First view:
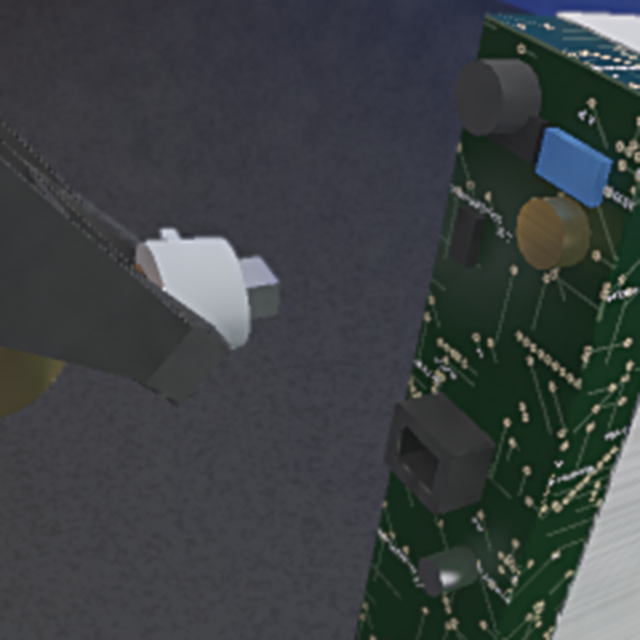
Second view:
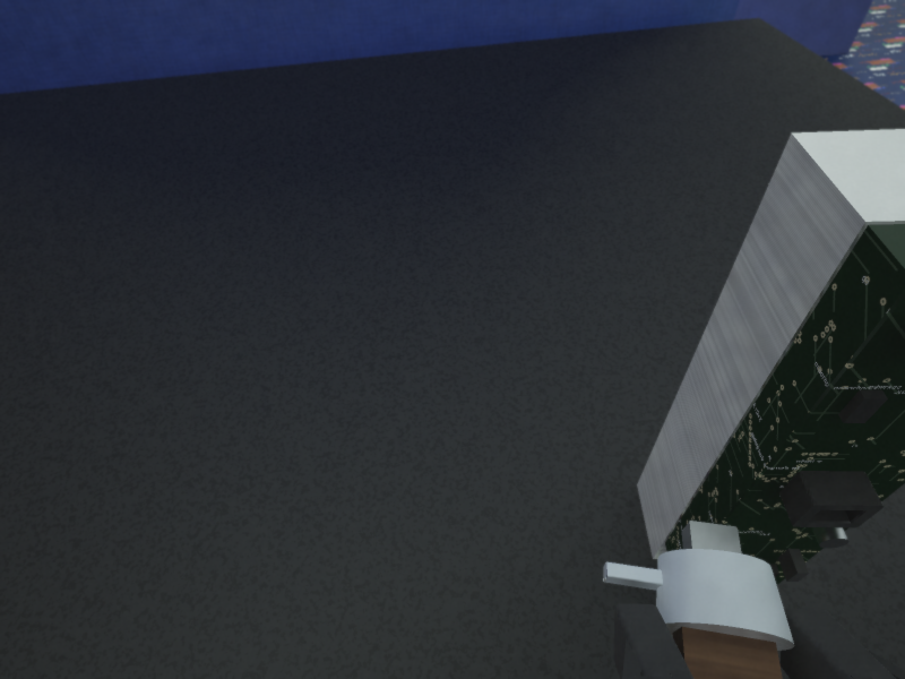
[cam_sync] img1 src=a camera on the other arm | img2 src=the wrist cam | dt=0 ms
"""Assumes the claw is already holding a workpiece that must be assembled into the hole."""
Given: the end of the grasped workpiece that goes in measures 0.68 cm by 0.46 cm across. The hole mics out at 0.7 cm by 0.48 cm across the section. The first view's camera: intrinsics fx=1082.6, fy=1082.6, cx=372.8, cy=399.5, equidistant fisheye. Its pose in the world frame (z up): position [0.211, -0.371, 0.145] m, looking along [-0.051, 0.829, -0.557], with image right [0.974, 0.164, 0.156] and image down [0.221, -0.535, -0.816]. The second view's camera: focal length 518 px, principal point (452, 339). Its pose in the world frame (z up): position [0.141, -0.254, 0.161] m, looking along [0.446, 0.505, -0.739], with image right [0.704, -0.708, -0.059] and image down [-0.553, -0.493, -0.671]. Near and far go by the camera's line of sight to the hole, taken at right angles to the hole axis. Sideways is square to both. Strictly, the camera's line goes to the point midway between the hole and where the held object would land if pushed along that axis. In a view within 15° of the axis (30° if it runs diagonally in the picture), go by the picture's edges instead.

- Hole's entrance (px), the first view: (416, 458)
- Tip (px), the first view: (269, 285)
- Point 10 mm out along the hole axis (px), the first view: (343, 478)
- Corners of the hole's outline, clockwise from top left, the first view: (402, 424), (437, 459), (429, 492), (396, 457)
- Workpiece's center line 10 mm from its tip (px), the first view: (191, 297)
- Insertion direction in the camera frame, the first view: [0.83, -0.20, 0.52]
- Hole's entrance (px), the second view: (836, 516)
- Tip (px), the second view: (708, 528)
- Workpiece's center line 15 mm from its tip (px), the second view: (722, 638)
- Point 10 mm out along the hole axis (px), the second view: (864, 577)
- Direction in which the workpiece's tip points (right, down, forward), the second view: [0.17, -0.79, 0.60]
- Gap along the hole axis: 0.006 m
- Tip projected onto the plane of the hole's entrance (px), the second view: (697, 489)
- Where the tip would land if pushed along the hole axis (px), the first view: (313, 277)

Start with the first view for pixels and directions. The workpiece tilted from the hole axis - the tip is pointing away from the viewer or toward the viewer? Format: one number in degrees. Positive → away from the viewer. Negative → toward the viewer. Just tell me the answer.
-9

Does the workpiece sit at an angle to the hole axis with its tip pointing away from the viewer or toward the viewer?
Toward

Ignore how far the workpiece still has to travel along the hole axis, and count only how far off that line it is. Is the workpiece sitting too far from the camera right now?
Yes

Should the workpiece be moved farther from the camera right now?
No
